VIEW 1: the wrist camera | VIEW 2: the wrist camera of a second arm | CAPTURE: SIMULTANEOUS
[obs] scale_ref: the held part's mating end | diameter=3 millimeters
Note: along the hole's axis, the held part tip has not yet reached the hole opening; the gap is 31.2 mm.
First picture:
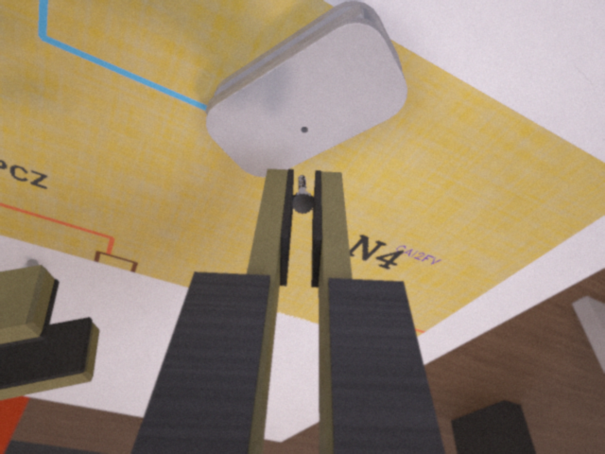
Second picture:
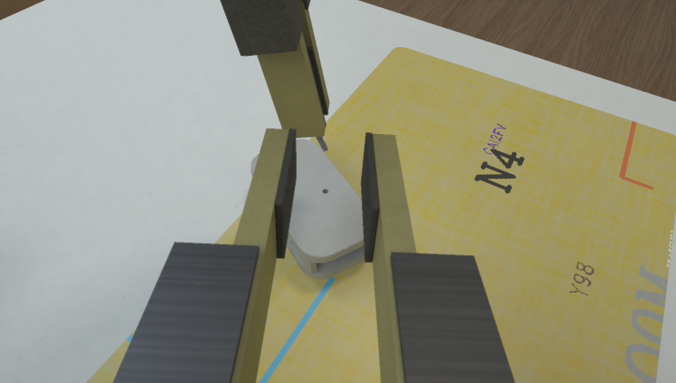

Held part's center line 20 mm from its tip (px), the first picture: (302, 198)
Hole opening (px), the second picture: (325, 191)
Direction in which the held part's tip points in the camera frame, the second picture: [0.36, 0.66, 0.66]
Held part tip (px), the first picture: (302, 178)
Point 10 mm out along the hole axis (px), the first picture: (303, 144)
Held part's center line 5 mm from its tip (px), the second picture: (321, 142)
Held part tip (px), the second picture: (325, 149)
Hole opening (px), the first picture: (304, 129)
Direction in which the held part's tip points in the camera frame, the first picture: [-0.03, -0.42, 0.90]
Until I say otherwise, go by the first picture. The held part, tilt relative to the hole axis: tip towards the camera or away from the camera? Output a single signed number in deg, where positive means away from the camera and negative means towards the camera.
+22.5
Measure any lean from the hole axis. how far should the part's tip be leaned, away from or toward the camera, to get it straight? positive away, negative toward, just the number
-22.5°
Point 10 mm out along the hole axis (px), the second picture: (325, 178)
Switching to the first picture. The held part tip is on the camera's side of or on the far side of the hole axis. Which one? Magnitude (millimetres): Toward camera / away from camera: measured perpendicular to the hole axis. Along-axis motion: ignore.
0.0 mm
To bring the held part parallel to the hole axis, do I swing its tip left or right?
Right
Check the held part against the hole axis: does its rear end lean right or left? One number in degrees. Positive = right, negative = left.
+1.7
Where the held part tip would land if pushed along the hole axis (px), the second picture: (325, 191)
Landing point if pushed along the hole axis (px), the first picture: (304, 129)
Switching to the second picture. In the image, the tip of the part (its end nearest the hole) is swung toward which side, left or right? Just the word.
right
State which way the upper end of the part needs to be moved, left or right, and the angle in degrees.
Right, 22.1 degrees
